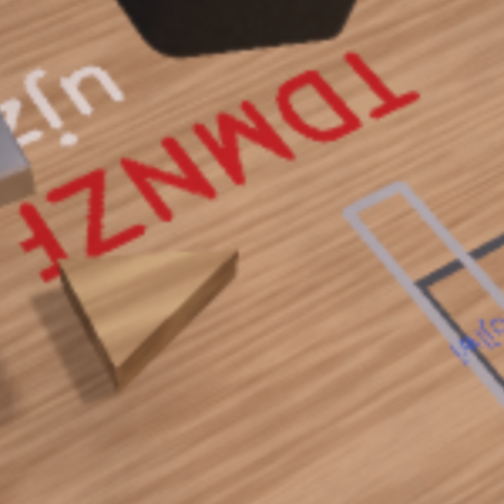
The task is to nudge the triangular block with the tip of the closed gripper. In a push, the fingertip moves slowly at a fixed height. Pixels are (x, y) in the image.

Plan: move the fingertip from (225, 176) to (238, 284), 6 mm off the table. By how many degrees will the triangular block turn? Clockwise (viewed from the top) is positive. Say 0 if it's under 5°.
21
